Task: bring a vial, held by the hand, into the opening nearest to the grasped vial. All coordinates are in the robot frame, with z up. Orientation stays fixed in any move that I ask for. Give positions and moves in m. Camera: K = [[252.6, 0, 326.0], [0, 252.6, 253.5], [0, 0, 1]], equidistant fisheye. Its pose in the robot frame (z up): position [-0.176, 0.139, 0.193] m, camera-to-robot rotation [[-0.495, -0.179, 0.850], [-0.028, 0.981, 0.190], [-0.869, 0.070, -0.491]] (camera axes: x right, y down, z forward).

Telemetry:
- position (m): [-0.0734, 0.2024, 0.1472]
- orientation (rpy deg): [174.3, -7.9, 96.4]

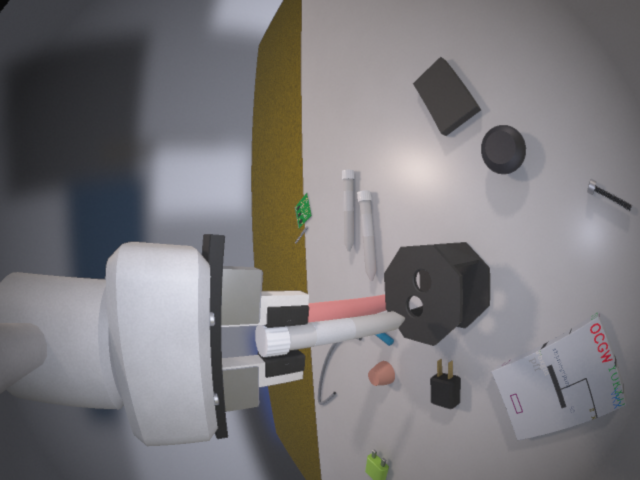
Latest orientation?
[174.3, -7.9, 96.4]
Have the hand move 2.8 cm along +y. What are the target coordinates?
[-0.0734, 0.2304, 0.1472]
